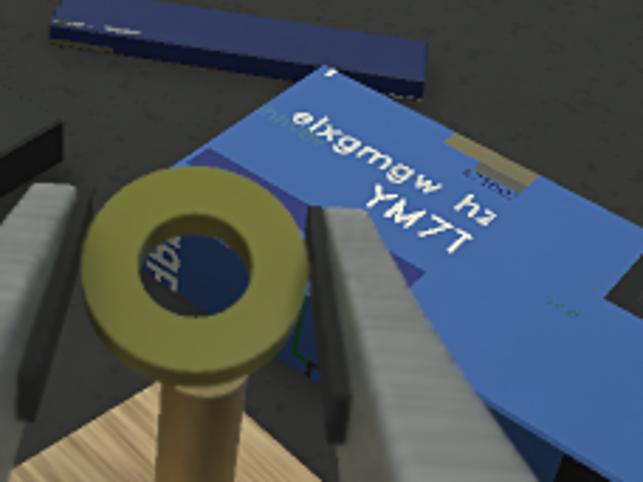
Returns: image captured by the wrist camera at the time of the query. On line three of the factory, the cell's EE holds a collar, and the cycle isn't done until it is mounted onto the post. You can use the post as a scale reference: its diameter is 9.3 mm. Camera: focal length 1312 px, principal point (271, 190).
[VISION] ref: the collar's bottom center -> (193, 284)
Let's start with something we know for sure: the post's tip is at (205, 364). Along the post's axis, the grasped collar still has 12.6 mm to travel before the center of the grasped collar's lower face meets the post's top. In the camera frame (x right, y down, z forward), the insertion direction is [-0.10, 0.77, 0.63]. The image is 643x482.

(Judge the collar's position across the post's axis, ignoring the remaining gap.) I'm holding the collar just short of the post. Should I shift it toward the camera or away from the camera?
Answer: I should shift it away from the camera.

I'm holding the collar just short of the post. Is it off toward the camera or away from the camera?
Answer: It's off toward the camera.

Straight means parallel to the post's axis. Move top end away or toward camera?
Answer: away

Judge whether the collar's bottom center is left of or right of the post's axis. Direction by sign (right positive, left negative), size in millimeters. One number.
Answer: -1.9

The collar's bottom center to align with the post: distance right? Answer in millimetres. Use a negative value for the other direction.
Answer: 1.9

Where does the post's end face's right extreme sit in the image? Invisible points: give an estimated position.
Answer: (248, 367)

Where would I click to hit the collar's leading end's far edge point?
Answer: (203, 188)

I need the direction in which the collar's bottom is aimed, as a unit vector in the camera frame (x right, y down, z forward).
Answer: [-0.09, 0.48, 0.87]

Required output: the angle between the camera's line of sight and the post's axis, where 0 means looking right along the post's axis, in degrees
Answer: 43 deg

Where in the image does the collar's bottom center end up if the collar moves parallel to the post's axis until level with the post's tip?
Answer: (186, 370)
